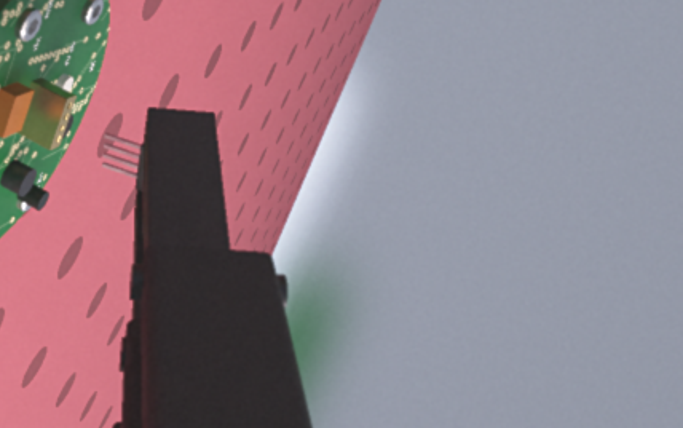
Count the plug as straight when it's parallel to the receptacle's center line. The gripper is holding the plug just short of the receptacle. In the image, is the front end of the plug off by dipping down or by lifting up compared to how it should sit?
down
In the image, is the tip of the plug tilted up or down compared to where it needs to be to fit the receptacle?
down
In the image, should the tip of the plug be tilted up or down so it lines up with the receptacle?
up
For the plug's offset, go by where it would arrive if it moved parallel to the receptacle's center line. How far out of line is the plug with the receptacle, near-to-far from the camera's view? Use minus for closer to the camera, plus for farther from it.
-2.9 mm
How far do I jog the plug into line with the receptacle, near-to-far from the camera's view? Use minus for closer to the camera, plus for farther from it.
+2.9 mm
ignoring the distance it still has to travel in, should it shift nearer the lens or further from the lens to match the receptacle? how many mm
further from the lens, 2.9 mm
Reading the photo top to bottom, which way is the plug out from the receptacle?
Toward the bottom
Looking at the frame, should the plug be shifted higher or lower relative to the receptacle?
Higher
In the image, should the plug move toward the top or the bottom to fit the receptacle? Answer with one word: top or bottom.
top
